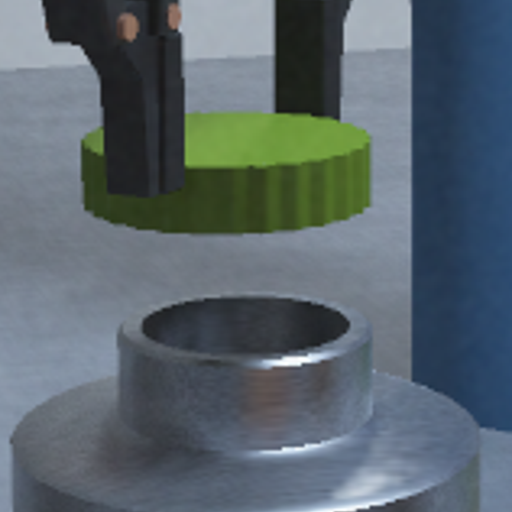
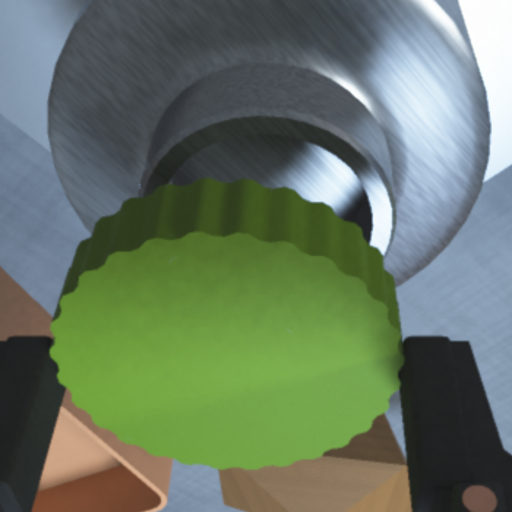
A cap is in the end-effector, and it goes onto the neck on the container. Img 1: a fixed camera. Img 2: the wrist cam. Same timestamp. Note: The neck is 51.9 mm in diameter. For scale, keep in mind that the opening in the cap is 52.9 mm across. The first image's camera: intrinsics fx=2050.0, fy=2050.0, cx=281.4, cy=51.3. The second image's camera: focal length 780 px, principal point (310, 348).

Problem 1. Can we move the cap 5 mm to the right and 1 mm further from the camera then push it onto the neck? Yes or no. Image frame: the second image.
Yes. It's already straight, so go ahead.
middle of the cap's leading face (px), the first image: (227, 200)
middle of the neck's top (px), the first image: (245, 324)
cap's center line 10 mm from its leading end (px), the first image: (226, 151)
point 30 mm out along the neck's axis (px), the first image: (244, 179)
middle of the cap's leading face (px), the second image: (234, 315)
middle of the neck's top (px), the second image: (267, 227)
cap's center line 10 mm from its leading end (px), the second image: (230, 357)
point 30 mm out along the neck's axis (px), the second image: (260, 335)
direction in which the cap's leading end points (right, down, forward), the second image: [0.00, -0.73, 0.69]
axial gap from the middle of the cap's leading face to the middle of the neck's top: 26 mm
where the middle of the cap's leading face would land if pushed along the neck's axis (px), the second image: (243, 222)
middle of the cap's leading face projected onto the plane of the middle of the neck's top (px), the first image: (228, 329)
